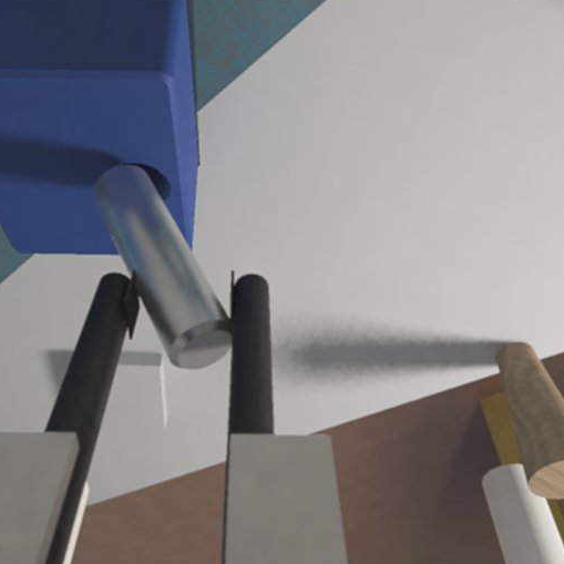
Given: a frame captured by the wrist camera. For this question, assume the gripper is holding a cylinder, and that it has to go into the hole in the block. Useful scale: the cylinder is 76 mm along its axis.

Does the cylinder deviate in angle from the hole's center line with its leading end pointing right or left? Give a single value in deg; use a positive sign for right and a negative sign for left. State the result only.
-23

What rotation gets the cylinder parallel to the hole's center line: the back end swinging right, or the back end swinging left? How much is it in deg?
left, 23 deg

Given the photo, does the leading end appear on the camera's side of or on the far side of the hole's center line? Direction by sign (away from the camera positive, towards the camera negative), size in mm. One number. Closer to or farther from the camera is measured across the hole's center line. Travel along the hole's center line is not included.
-6.3

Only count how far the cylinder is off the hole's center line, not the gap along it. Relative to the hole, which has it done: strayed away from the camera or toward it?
toward

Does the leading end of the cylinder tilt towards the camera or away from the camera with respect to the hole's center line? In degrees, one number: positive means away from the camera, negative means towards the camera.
+15

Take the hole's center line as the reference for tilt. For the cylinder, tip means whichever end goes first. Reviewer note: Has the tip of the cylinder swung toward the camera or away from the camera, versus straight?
The tip has swung 15° away from the camera.

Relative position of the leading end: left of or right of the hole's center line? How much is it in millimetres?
left, 6.0 mm

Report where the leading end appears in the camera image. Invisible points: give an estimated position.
x=120, y=186

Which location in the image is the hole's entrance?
x=138, y=186

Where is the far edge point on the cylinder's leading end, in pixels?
x=120, y=204

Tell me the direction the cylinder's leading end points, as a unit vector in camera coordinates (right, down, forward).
[-0.43, -0.70, 0.57]

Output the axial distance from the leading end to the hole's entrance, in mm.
6.9 mm

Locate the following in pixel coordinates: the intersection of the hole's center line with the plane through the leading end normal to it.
x=136, y=200

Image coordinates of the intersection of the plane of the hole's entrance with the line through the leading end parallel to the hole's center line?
x=122, y=171
